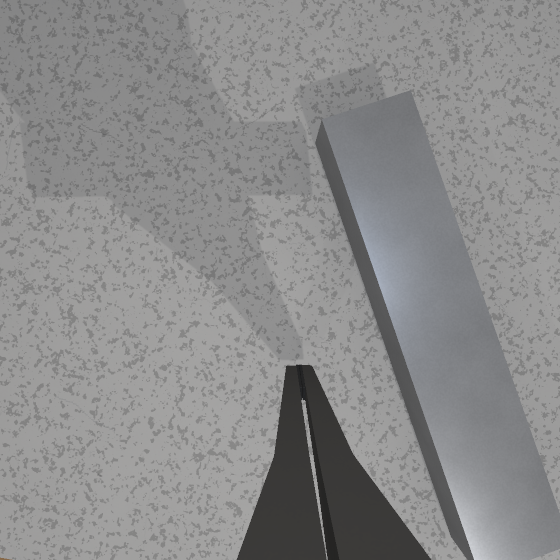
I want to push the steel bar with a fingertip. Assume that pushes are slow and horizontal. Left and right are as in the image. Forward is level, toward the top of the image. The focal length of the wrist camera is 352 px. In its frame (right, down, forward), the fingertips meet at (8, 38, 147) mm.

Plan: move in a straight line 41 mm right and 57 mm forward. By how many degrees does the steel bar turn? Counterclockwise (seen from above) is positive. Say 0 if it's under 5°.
-14

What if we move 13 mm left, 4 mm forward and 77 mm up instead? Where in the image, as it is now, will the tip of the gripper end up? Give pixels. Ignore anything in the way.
(260, 438)

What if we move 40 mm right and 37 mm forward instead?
(392, 280)

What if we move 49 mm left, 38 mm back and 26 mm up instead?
(159, 498)
